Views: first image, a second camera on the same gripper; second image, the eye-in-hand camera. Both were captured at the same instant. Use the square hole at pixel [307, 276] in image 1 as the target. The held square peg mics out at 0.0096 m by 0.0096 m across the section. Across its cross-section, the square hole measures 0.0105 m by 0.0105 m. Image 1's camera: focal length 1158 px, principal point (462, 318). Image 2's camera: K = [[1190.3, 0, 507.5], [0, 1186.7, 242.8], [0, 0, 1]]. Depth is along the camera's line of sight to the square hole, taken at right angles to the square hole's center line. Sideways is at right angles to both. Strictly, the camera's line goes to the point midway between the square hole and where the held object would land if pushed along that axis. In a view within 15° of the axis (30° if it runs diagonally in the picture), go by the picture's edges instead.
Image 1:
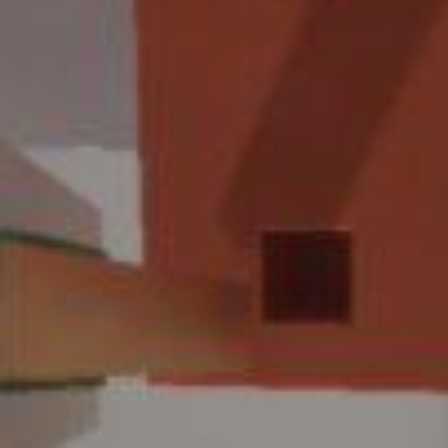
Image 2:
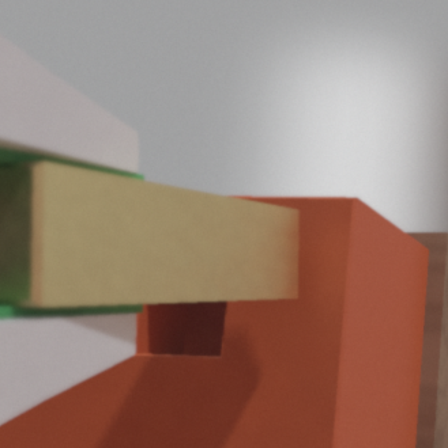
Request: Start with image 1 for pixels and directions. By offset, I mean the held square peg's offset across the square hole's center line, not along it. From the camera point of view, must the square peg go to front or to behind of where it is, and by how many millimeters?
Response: To front, 12 mm
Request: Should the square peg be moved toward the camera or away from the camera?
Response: toward the camera
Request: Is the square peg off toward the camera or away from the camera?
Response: away from the camera
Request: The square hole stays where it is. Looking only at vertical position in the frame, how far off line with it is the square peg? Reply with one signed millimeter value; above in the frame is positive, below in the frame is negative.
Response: -1 mm
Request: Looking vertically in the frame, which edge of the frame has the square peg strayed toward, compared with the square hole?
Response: The bottom edge
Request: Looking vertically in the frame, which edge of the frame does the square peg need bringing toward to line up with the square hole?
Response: The top edge
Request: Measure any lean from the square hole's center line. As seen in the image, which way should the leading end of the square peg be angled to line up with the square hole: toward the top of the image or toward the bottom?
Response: top
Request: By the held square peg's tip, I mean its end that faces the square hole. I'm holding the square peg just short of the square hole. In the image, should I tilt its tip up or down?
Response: Up
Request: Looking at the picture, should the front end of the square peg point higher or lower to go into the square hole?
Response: higher
